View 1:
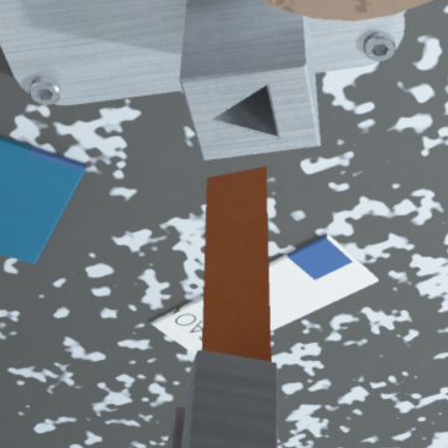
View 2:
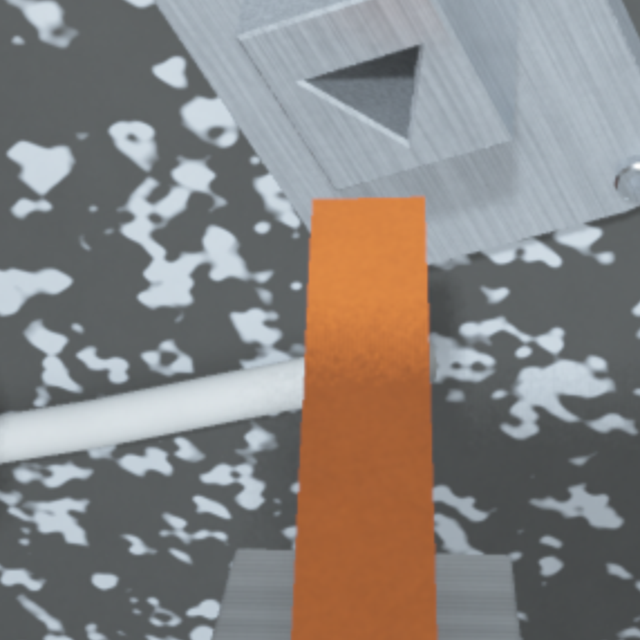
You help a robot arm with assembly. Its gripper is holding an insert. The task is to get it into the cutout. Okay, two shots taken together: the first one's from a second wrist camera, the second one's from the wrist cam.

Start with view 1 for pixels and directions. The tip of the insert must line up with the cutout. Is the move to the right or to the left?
right
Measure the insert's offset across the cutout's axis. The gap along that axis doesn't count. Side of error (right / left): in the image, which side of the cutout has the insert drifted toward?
Left
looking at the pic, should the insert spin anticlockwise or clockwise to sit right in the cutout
anticlockwise
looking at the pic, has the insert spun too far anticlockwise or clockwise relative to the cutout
clockwise
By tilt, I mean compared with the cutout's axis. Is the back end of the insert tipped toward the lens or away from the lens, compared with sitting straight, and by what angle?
Away from the lens, 5°
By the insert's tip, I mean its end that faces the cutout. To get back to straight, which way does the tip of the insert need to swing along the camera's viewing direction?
Away from the camera
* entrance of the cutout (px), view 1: x=252, y=115
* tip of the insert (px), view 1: x=241, y=180
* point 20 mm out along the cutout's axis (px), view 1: x=252, y=200
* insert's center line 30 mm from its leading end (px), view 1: x=242, y=349
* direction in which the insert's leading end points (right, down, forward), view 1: [-0.04, -0.72, 0.69]
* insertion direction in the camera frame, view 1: [-0.03, -0.66, 0.75]
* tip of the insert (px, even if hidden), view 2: x=369, y=218
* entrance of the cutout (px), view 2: x=376, y=92
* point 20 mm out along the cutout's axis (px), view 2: x=356, y=243
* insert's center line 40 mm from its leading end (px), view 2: x=365, y=607
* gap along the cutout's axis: 0.015 m
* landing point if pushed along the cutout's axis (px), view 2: x=384, y=104
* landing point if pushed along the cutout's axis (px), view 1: x=242, y=116
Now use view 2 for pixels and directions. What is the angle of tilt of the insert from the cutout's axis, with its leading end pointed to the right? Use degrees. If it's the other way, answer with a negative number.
-5
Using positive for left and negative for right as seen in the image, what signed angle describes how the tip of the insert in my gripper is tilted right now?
5°
